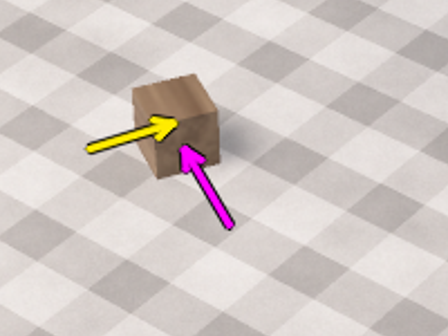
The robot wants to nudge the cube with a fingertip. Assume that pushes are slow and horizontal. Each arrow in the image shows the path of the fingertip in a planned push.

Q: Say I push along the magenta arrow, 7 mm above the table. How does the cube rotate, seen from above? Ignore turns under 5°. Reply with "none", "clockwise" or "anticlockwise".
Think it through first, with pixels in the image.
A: The push goes from (229, 225) to (184, 149).
In the image, it goes mostly up.
The center of mass is at (176, 126). Projected to the push's height, it's at (176, 135).
The push's line passes through the center of mass.
Pushing up, through the center of mass, slides it with almost no turn.
Answer: none
